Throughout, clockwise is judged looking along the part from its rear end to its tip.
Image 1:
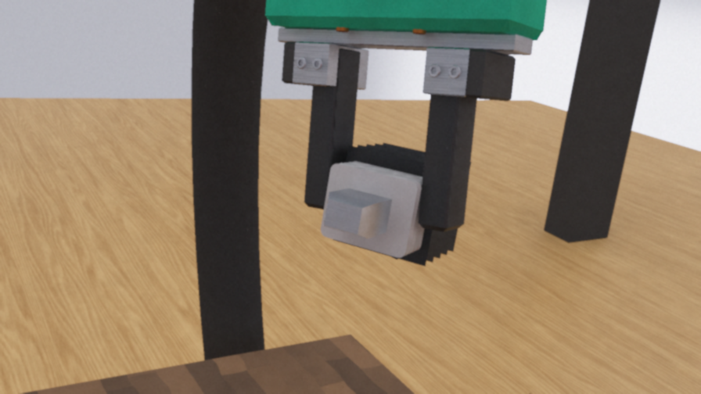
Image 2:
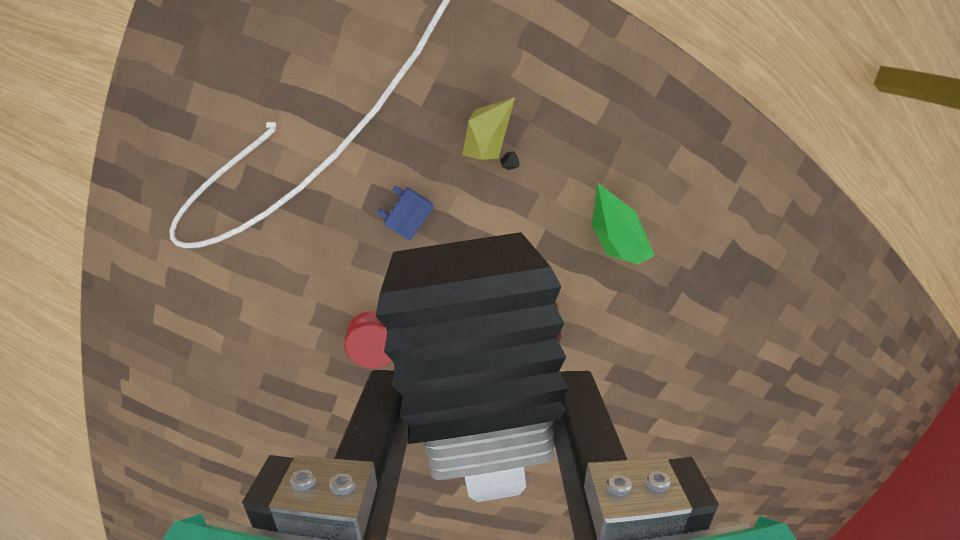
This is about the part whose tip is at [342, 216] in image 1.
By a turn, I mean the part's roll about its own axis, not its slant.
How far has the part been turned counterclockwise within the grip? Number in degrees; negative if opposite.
6
